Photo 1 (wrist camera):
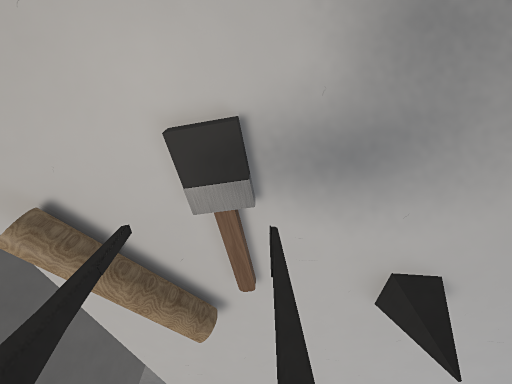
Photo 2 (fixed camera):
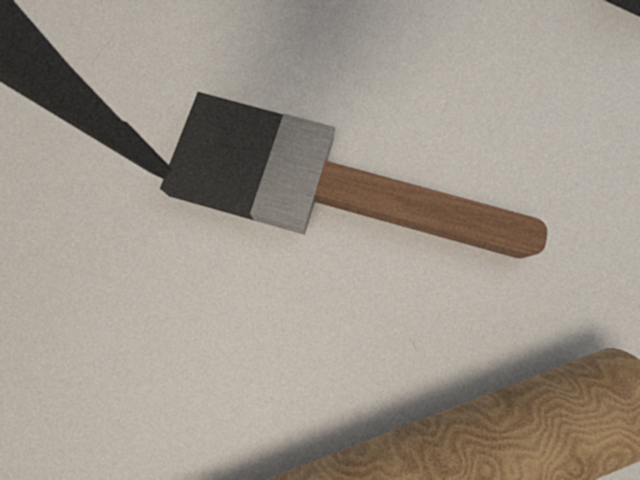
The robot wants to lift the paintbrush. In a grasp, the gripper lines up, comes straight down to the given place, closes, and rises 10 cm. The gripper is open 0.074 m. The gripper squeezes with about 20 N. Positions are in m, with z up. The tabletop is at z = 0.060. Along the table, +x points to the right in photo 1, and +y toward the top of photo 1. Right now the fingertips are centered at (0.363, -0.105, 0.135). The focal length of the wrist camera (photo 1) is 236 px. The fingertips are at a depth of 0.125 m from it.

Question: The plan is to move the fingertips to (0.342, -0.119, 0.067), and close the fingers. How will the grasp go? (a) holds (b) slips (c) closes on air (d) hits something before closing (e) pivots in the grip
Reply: d

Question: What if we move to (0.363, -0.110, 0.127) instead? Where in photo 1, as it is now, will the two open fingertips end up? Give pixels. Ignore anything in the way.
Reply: (139, 226) and (268, 227)

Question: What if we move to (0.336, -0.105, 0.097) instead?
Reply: (117, 191) and (226, 191)

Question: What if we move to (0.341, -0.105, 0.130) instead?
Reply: (95, 221) and (228, 222)

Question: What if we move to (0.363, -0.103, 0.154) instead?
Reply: (109, 252) and (270, 253)

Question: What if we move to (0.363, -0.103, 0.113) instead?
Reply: (146, 201) and (268, 202)
